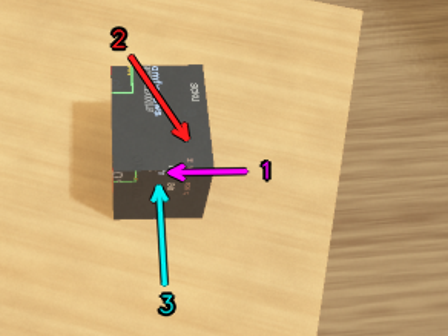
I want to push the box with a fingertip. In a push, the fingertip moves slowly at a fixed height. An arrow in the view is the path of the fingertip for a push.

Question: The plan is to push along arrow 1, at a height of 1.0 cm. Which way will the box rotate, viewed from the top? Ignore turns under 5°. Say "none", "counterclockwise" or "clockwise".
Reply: clockwise
